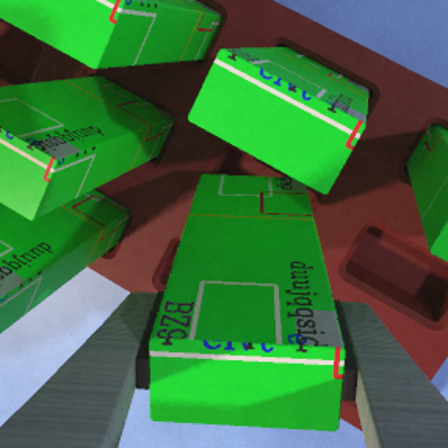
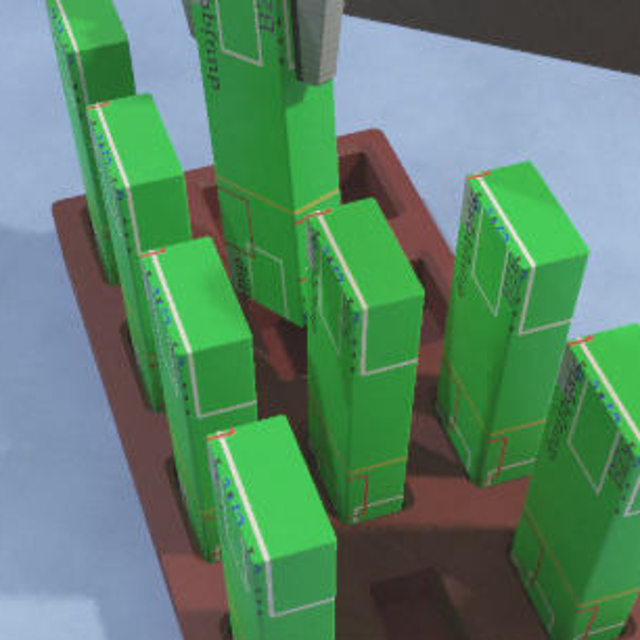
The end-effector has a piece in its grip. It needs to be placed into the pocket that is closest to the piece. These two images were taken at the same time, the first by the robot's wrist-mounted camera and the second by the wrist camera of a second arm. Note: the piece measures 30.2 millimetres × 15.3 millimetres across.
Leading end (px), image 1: [251, 200]
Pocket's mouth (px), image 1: [257, 194]
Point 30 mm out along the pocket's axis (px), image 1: [235, 222]
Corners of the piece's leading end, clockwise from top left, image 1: [200, 173], [305, 177], [302, 227], [199, 223]
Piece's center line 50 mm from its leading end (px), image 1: [248, 282]
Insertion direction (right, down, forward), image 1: [0.24, -0.18, 0.96]
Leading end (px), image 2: [287, 295]
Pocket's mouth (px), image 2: [293, 327]
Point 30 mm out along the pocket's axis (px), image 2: [291, 242]
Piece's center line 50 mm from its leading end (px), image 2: [269, 109]
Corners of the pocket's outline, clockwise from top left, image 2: [246, 295], [305, 281], [342, 360], [281, 376]
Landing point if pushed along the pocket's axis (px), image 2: [288, 328]
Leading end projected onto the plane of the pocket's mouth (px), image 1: [259, 190]
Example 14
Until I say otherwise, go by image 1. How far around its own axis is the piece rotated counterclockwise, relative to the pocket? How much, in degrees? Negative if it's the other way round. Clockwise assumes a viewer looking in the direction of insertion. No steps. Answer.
24
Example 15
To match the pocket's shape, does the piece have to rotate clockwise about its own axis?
Yes
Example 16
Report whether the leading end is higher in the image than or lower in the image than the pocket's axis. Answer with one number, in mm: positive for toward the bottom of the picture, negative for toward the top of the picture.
-1
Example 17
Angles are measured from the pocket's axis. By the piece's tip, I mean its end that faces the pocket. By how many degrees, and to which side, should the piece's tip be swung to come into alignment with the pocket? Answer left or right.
11 degrees, right
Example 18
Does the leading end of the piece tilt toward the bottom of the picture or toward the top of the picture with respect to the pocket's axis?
Up
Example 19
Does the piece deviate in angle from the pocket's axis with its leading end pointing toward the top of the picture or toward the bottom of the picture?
Up
